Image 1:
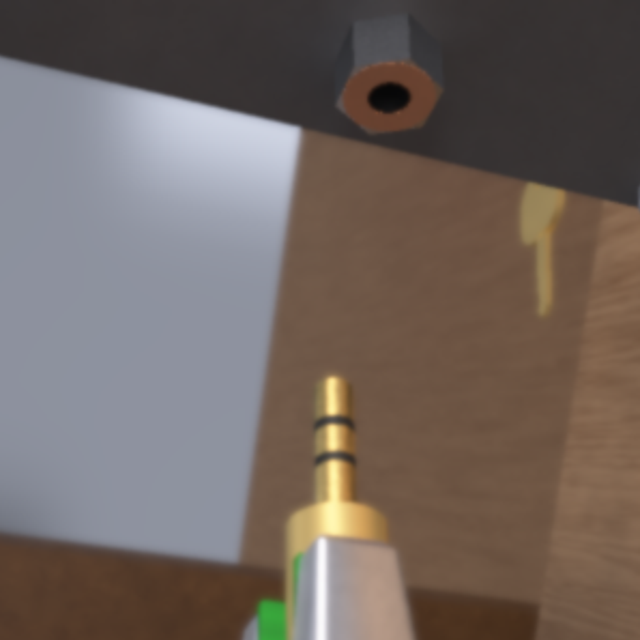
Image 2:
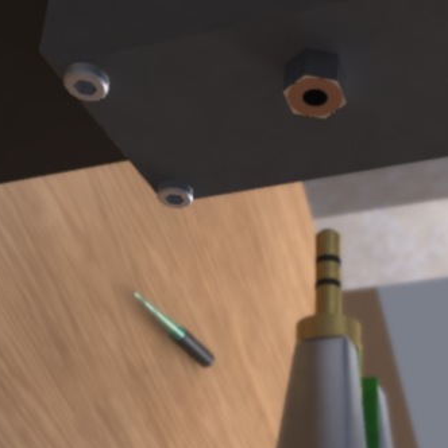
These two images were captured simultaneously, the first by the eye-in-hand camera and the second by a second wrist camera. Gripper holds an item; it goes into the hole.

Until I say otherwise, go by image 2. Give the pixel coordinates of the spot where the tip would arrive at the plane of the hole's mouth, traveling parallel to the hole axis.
(329, 69)

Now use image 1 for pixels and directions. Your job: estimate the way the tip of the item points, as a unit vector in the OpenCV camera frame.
[-0.01, -0.90, 0.43]

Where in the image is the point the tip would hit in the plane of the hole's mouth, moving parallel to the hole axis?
(331, 125)

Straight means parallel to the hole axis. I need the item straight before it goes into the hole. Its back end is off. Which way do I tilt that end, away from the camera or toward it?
Away from the camera.

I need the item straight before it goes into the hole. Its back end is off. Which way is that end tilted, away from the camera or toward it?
Toward the camera.

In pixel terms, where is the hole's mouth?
(389, 97)

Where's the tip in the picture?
(333, 384)

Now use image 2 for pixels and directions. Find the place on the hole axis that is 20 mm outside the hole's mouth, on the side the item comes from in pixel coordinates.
(312, 204)

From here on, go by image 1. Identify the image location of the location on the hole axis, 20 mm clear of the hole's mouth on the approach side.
(394, 275)

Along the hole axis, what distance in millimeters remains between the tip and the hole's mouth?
29 mm

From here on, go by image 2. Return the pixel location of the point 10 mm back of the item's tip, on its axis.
(328, 299)

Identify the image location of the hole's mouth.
(315, 97)

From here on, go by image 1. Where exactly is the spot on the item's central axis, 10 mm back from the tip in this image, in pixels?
(335, 484)

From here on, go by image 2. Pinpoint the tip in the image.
(328, 233)

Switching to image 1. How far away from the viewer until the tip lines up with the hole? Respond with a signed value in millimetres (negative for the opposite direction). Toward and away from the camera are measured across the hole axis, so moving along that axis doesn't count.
-3

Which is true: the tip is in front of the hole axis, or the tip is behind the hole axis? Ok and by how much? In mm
3 mm behind

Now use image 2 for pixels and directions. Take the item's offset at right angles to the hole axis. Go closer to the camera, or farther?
Farther.

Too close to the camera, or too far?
Too close.
